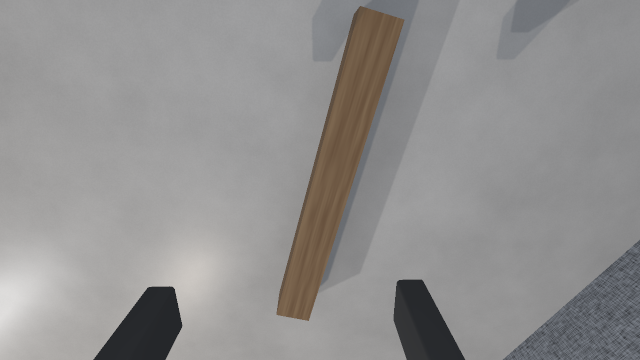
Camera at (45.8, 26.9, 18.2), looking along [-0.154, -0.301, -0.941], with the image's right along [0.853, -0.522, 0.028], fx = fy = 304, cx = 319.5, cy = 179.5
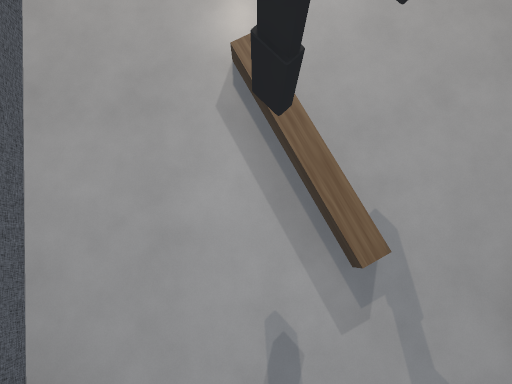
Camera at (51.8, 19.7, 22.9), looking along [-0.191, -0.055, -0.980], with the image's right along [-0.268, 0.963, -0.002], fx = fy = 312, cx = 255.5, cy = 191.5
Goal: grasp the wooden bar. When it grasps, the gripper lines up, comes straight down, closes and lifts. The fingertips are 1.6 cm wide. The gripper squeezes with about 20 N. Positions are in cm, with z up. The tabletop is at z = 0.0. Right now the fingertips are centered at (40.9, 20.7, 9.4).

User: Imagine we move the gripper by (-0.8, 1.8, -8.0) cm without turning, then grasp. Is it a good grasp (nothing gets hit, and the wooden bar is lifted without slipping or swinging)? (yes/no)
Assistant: no

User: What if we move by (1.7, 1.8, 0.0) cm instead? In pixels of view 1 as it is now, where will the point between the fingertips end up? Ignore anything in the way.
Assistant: (301, 244)

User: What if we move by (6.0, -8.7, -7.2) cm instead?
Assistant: (450, 273)
